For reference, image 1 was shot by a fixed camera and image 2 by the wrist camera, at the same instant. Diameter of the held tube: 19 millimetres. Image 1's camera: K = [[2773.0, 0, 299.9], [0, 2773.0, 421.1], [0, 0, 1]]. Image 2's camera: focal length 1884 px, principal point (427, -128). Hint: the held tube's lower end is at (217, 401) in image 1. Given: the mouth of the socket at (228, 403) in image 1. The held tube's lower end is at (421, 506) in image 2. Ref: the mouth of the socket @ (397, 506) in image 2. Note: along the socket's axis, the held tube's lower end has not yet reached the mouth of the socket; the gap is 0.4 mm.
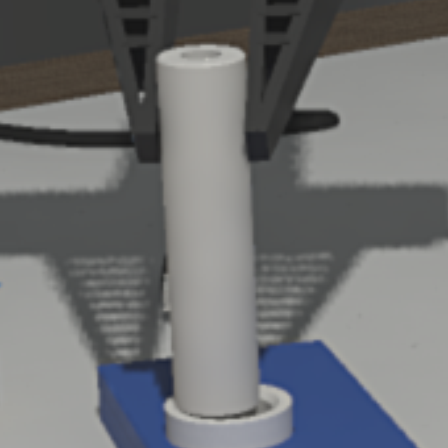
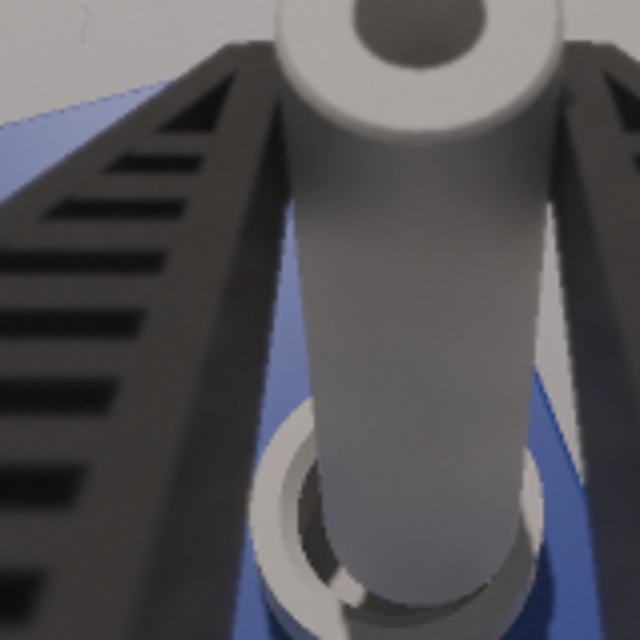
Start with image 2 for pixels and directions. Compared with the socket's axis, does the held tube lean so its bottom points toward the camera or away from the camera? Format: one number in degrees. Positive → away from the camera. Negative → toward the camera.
-1
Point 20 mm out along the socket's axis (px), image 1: (223, 316)
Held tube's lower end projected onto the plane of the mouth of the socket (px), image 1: (217, 403)
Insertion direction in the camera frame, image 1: [0.04, 0.94, 0.33]
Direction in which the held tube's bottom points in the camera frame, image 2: [0.00, 0.66, 0.75]
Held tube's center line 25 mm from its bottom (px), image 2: (421, 388)
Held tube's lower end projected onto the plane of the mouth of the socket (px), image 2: (421, 507)
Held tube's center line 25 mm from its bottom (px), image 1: (212, 294)

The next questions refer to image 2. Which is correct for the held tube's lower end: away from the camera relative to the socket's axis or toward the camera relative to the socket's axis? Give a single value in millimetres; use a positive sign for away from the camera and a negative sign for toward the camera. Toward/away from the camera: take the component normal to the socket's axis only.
0
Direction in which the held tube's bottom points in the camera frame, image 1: [0.04, 0.94, 0.35]
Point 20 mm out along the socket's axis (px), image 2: (396, 419)

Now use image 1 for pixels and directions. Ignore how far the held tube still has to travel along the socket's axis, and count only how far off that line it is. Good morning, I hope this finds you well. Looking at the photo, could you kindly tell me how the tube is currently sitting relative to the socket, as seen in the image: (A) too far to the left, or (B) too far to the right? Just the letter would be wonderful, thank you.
A

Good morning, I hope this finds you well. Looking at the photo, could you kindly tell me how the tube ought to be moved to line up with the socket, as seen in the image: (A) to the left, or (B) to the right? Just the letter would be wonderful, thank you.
B
